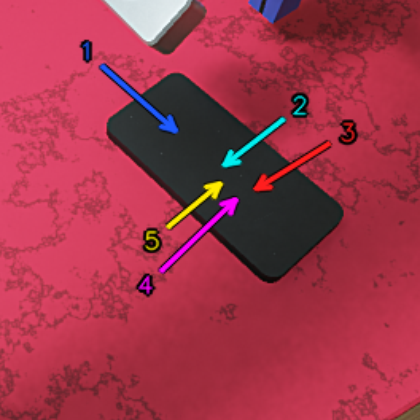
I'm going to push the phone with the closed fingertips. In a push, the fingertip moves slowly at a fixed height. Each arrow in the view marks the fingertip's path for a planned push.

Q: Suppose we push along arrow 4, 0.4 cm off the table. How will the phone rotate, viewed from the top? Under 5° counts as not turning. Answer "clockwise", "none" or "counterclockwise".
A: counterclockwise
